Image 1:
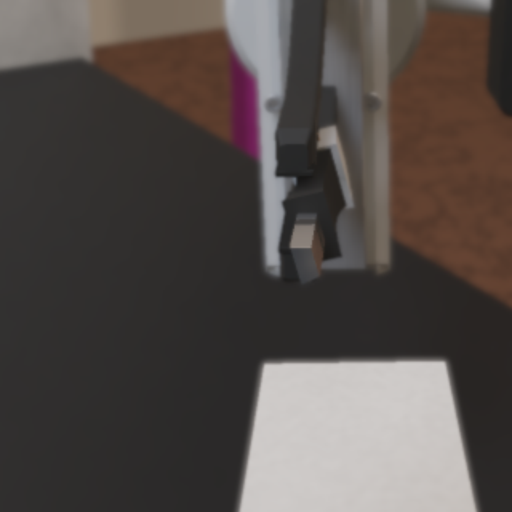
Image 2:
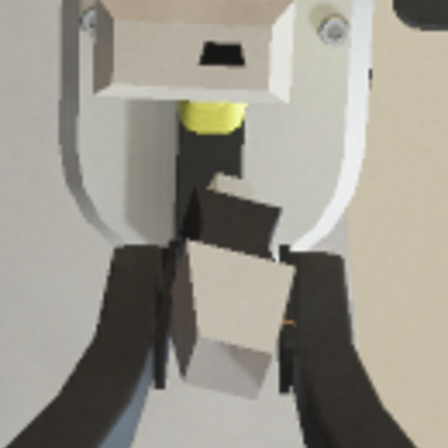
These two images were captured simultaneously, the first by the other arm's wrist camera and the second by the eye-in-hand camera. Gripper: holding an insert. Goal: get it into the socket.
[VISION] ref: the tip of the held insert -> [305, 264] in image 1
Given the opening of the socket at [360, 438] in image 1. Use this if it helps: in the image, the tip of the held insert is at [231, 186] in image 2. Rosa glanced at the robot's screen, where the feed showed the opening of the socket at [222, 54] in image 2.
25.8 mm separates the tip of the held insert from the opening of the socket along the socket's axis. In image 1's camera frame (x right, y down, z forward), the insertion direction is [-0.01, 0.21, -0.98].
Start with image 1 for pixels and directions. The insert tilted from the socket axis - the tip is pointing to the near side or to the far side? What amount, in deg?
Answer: far side, 1°

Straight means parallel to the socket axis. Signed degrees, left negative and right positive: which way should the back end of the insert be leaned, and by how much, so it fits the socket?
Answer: -2°

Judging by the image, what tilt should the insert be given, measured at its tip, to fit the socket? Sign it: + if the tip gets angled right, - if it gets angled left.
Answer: 2°
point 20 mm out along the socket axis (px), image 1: [357, 306]

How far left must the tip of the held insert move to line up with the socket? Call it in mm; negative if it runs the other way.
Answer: -5.4

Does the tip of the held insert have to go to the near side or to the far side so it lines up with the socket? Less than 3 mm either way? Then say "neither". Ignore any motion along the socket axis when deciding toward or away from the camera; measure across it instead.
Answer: neither

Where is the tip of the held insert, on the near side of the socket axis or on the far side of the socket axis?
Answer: near side
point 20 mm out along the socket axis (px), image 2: [217, 116]
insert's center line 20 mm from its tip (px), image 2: [229, 269]
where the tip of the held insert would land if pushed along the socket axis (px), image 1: [289, 419]

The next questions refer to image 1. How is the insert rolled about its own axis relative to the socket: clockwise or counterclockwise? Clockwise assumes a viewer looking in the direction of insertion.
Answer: clockwise
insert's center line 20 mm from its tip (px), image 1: [318, 192]
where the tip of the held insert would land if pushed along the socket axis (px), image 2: [235, 98]
